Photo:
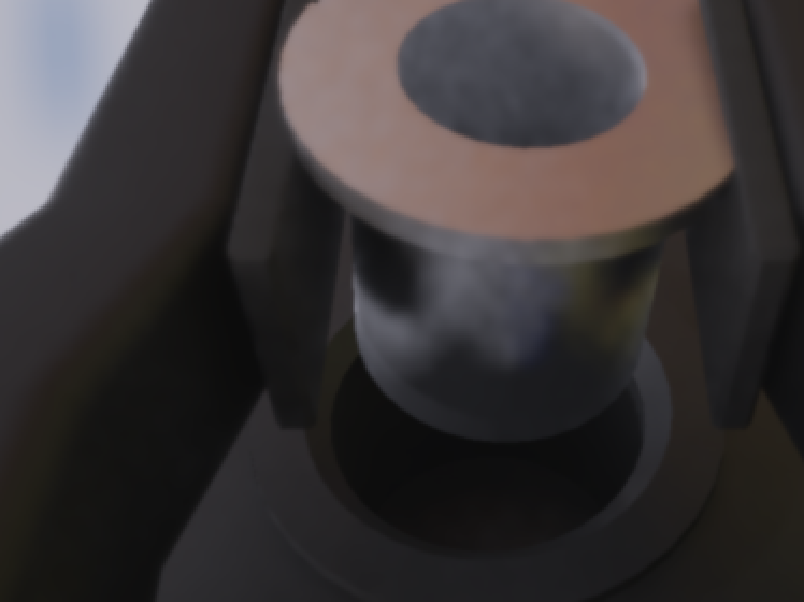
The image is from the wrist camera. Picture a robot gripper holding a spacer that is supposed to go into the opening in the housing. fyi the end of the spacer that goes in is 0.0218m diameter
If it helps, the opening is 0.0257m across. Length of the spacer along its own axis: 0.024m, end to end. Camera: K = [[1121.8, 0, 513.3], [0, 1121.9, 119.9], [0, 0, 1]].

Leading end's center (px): (500, 317)
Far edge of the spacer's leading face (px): (500, 214)
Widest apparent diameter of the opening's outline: 319 px
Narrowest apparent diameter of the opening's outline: 250 px
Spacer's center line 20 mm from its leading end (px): (517, 117)
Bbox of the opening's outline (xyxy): [328, 284, 646, 535]
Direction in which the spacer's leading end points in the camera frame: [-0.06, 0.76, 0.65]
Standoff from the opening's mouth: 9.2 mm
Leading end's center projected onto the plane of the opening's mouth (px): (500, 398)
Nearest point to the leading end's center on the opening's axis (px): (487, 314)

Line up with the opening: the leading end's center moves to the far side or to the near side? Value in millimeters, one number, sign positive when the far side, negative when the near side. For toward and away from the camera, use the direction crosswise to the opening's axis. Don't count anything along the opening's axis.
+0.3

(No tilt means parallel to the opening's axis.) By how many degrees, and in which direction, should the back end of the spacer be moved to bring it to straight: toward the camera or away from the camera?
5°, away from the camera

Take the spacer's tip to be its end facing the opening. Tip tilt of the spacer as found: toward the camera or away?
As found, the tip is tilted 5° away from the camera.

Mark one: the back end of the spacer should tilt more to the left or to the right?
left
